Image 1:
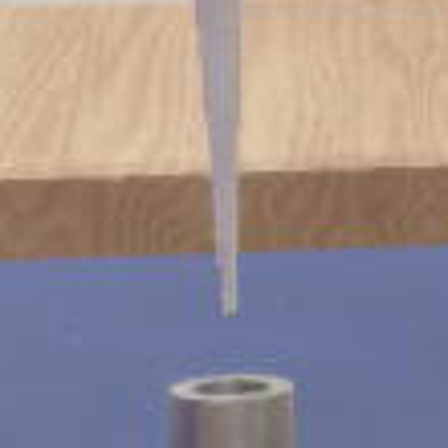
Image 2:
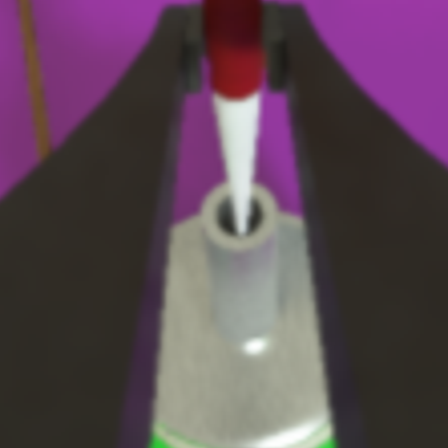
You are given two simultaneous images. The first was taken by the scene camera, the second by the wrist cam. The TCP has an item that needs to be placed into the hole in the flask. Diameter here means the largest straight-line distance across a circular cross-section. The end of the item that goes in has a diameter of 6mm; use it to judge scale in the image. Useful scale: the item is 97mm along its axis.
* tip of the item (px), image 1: (229, 311)
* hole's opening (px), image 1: (231, 387)
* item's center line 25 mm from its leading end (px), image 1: (220, 64)
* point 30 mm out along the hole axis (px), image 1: (220, 88)
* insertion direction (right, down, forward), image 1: [0.01, 0.99, 0.16]
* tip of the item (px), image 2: (241, 230)
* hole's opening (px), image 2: (239, 215)
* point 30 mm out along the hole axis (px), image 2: (235, 122)
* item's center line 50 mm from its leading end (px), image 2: (234, 53)
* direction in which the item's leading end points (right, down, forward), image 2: [0.03, 0.57, 0.82]
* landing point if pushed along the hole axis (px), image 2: (242, 247)
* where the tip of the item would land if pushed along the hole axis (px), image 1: (231, 376)

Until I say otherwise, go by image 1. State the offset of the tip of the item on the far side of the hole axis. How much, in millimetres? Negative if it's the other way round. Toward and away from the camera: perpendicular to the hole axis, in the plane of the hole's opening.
+5.7

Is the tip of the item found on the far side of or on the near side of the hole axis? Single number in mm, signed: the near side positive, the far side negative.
-5.7

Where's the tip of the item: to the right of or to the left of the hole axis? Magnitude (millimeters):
right, 0.1 mm

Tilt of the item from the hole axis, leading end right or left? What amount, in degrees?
0°

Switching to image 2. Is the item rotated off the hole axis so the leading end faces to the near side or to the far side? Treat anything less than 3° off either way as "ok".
ok
